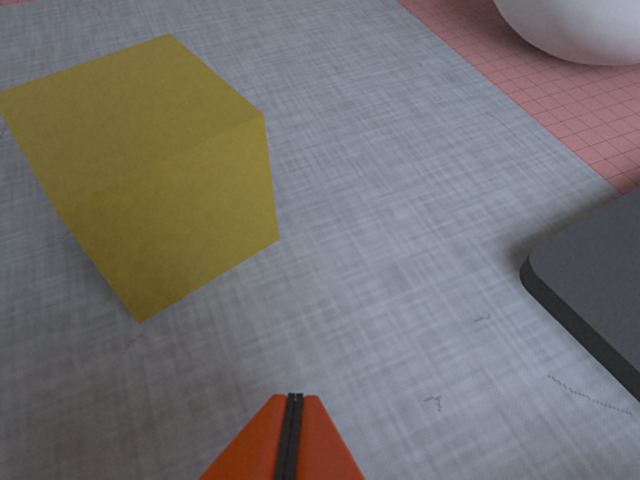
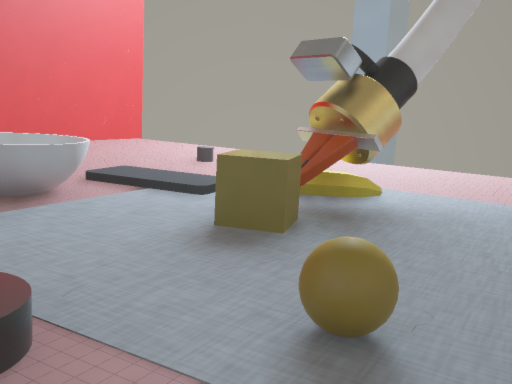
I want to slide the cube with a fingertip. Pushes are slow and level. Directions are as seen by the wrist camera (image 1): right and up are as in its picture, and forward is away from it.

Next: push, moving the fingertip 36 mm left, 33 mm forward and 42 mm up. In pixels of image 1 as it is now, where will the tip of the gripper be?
[183, 232]

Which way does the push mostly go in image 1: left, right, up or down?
up

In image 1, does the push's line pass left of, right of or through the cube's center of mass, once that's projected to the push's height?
Through it

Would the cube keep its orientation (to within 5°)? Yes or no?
Yes
